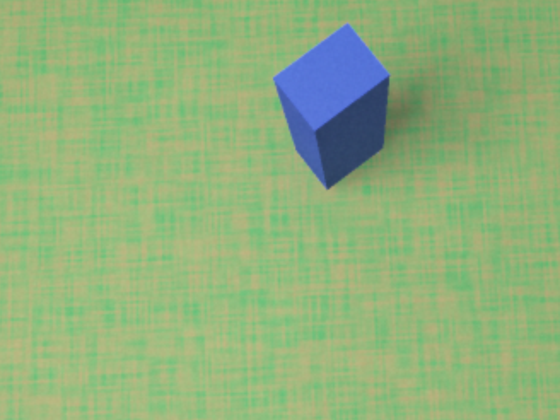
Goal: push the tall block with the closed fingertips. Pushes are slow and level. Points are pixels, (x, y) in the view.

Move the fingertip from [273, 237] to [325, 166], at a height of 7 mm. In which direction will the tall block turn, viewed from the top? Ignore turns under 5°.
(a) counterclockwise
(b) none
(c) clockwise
b
